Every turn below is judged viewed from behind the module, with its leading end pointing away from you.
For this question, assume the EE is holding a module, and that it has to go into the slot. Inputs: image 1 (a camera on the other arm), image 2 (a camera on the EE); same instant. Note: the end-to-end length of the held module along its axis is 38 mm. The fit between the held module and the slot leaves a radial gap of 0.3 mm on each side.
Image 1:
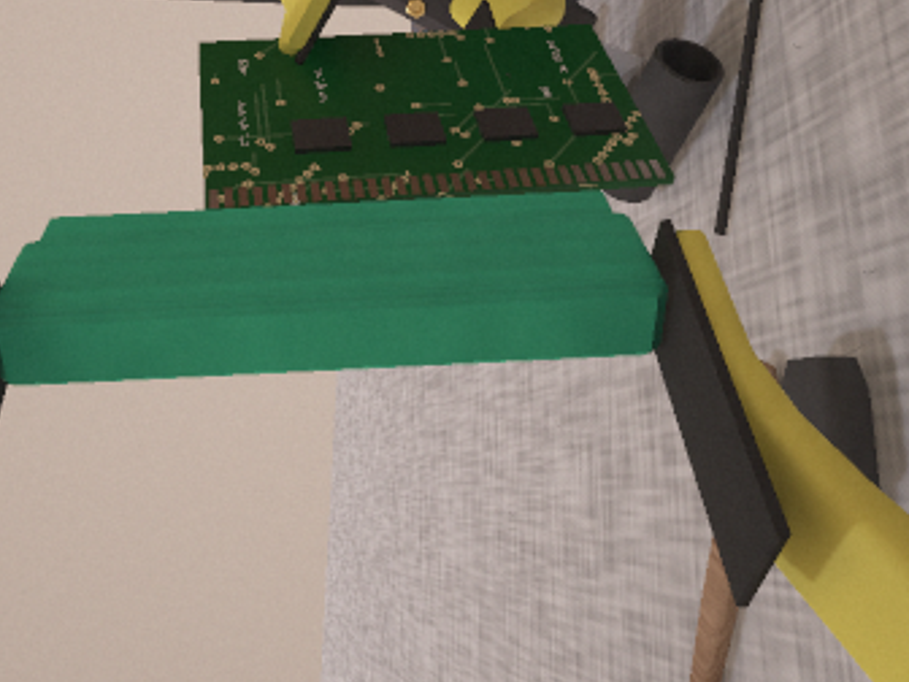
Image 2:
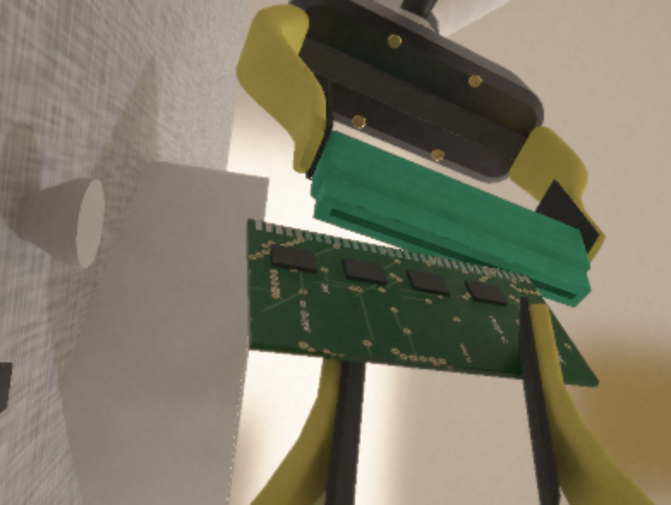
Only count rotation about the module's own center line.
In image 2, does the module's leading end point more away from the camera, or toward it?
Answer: Away
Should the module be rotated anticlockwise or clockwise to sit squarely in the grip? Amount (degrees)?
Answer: Anticlockwise, 26 degrees
